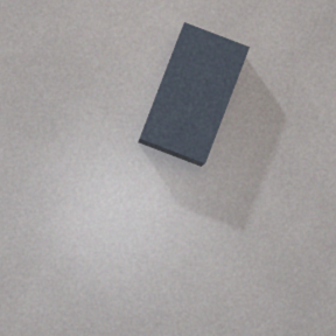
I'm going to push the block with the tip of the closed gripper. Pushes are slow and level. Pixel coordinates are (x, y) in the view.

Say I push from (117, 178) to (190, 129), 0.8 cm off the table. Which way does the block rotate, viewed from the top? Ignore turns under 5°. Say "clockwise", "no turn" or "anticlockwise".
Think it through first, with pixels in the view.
In the view, it goes mostly right.
The center of mass is at (192, 95).
The push's line passes below the center of mass.
Pushing right, below the center of mass, turns it counterclockwise.
Answer: anticlockwise
